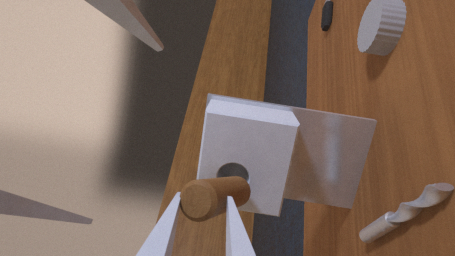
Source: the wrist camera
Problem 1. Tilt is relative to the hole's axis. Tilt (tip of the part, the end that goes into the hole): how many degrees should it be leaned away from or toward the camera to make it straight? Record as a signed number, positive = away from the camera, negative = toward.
-23°
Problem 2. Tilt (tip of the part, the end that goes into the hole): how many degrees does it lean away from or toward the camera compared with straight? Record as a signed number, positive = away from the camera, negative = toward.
23°
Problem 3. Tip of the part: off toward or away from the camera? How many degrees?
Away, 23°
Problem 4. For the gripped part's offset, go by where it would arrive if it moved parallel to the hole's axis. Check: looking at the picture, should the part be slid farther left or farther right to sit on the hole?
Farther left
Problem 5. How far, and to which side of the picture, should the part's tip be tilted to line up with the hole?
17° to the left
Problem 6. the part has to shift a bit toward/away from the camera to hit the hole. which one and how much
toward, 5.4 mm
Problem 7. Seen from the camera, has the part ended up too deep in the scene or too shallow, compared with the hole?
Too deep
